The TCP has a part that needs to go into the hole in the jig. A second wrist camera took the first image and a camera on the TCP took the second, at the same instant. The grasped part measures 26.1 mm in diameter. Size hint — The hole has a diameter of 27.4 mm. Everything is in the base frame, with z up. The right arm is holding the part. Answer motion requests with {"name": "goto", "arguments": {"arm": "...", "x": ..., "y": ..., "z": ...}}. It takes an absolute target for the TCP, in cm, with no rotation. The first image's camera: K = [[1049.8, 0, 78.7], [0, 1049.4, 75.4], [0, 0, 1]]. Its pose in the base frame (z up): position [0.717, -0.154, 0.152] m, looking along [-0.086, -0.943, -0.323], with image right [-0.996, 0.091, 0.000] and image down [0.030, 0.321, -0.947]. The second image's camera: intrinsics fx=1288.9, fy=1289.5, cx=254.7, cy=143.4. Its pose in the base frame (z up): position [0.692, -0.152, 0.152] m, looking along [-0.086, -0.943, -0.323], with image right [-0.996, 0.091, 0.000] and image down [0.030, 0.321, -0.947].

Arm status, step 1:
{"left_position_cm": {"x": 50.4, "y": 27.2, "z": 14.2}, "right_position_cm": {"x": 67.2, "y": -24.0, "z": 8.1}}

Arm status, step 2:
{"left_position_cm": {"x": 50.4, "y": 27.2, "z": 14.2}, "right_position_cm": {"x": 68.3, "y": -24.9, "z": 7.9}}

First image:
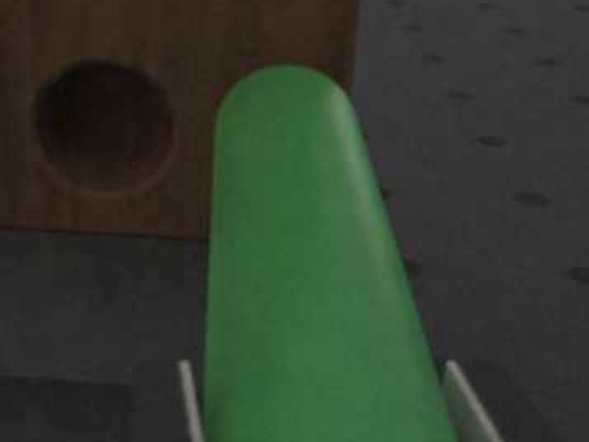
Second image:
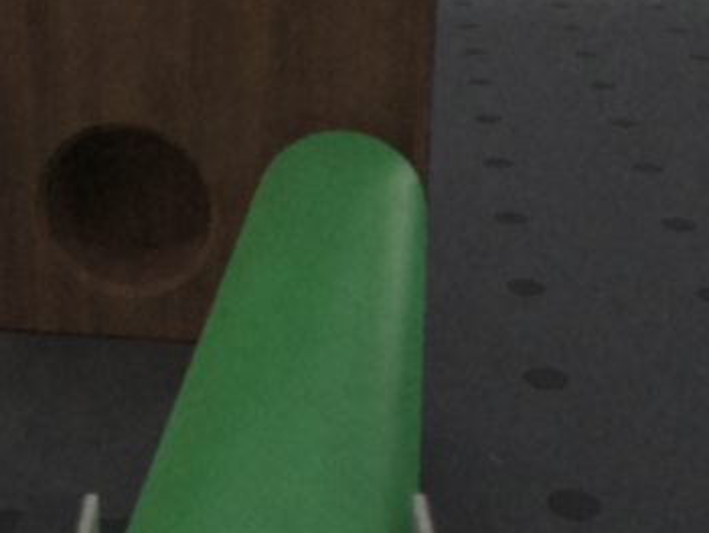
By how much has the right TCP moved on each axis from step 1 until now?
{"x": 1.1, "y": -0.9, "z": -0.2}

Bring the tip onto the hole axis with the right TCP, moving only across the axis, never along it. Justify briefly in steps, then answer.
Now at {"x": 68.3, "y": -24.9, "z": 7.9}
Move by {"x": 3.4, "y": -0.8, "z": -0.4}
x: 68.3 + 3.4 = 71.7
y: -24.9 - 0.8 = -25.7
z: 7.9 - 0.4 = 7.5
=> {"name": "goto", "arguments": {"arm": "right", "x": 71.7, "y": -25.7, "z": 7.5}}

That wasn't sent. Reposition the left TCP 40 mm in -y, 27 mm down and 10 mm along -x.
{"name": "goto", "arguments": {"arm": "left", "x": 49.4, "y": 23.2, "z": 11.5}}
